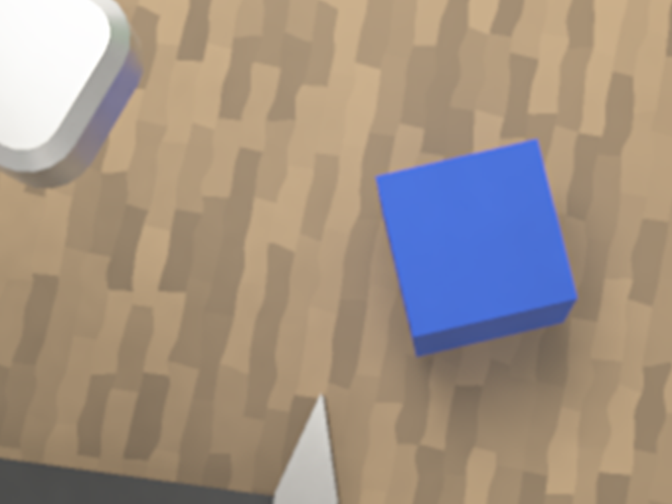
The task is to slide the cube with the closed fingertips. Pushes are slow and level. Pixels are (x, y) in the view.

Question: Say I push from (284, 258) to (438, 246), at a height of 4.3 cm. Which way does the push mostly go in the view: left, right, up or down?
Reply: right

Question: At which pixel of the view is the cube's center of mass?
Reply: (474, 252)

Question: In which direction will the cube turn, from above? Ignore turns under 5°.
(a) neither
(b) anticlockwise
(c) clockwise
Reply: a
